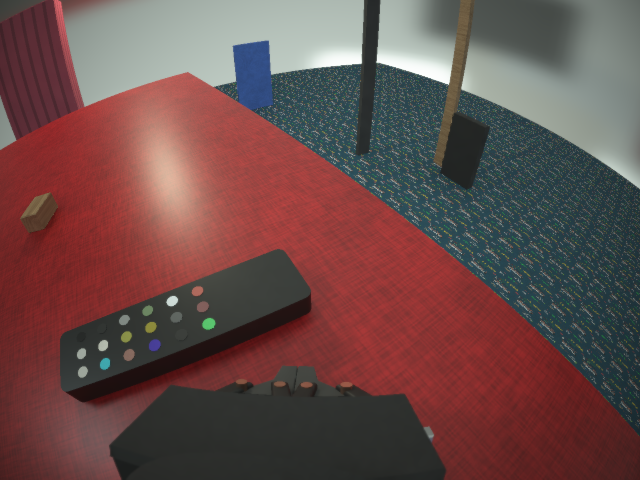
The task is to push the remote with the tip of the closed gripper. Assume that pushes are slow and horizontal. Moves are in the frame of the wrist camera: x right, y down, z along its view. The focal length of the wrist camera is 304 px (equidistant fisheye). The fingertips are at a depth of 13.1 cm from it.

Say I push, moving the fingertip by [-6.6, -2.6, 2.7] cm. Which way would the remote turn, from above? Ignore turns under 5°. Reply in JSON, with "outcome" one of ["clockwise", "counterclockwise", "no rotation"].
{"outcome": "counterclockwise"}

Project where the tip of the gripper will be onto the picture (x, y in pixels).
[186, 308]

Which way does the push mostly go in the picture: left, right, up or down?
left

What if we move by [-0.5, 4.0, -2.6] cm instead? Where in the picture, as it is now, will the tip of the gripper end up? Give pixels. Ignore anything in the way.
[284, 477]

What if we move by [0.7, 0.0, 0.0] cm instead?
[314, 379]

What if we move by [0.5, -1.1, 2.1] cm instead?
[309, 343]
